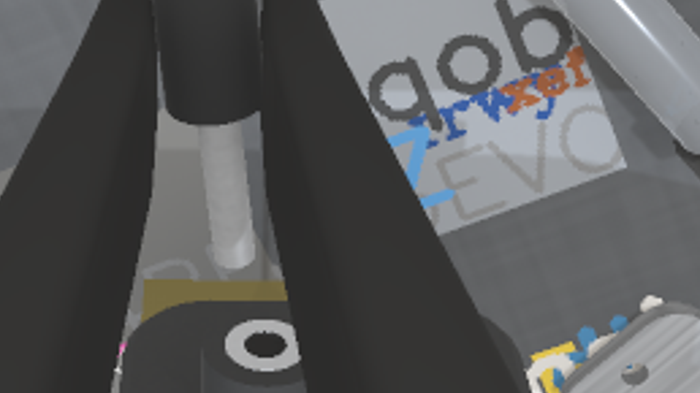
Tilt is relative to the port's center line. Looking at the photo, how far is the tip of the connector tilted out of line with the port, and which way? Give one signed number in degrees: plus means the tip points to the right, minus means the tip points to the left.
6°

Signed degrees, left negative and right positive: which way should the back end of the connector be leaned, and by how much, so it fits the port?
+6°

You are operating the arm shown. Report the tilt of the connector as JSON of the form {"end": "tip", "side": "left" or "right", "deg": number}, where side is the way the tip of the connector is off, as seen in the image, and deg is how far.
{"end": "tip", "side": "right", "deg": 6}

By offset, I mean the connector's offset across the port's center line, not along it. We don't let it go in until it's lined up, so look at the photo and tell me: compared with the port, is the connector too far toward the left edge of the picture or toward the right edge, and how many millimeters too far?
Toward the left edge, 3 mm

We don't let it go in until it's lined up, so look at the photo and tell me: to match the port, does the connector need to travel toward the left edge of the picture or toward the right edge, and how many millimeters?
Toward the right edge, 3 mm
